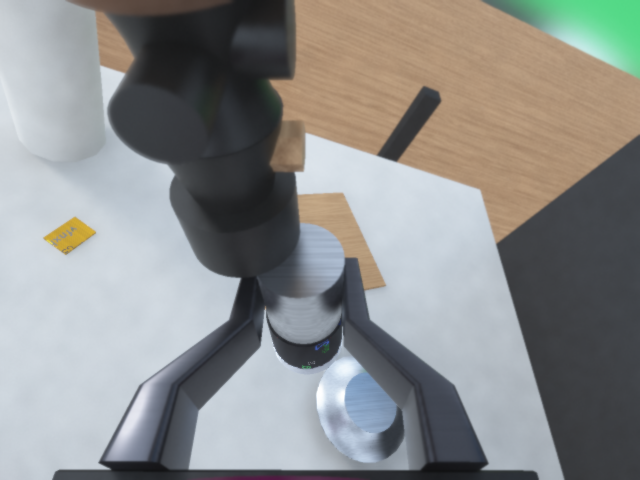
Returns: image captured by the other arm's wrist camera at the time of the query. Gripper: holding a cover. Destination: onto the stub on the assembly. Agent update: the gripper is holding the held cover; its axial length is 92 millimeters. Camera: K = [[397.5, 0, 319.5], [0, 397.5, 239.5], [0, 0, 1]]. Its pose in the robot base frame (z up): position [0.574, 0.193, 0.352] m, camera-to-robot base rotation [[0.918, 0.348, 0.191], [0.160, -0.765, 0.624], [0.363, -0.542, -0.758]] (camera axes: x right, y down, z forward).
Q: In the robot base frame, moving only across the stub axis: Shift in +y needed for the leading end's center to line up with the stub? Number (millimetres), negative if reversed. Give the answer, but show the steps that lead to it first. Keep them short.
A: Move right ≈ 12.4 mm, along [0.85, 0.37, 0.37]
Move away from the camera ≈ -11.6 mm, along [-0.36, 0.93, -0.10]
y: 12.4 × 0.37 + -11.6 × 0.93 = -6.2 mm
Answer: -6.2
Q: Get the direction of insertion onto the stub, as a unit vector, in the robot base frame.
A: [0.37, 0.05, -0.93]
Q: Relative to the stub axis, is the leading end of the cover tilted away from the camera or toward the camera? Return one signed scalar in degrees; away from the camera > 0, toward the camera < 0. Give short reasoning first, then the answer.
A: Leading end at (246, 231)
50 mm back along its center line: (197, 51)
If it were straight, that would be at (197, 51)
The difference has a component of 0.0 px toward the camera
At about 3.02 px/mm, that's 0.0 / 3.02 = 0.0 mm
Its tail end leans asin(0.0 / 50) = 0° that way
Answer: 0
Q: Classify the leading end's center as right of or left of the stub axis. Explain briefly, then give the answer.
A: Leading end at (246, 231), stub at (299, 258)
Gap along the axis ≈ 0.2 mm
Pushed straight on, it lands at (246, 232)
Its miss has a component of 47.2 px left
Scale that way ≈ 3.82 px/mm
Offset = 47.2 / 3.82 = 12.4 mm
Answer: Left
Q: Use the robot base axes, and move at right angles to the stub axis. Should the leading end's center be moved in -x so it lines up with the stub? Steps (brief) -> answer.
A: Move right ≈ 12.4 mm, along [0.85, 0.37, 0.37]
Move away from the camera ≈ -11.6 mm, along [-0.36, 0.93, -0.10]
x: 12.4 × 0.85 + -11.6 × -0.36 = 14.7 mm
Answer: No
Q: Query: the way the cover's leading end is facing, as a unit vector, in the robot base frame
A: [0.37, 0.05, -0.93]
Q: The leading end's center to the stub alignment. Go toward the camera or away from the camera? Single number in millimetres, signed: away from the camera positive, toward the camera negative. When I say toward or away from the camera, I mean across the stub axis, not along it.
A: -11.6
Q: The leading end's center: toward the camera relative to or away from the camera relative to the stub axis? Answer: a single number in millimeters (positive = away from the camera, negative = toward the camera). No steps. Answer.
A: 11.6
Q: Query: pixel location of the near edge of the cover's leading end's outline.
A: (253, 277)
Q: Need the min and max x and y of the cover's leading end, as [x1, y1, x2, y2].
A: [191, 192, 300, 278]
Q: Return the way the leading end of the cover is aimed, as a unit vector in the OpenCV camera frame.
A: [0.01, 0.59, 0.81]
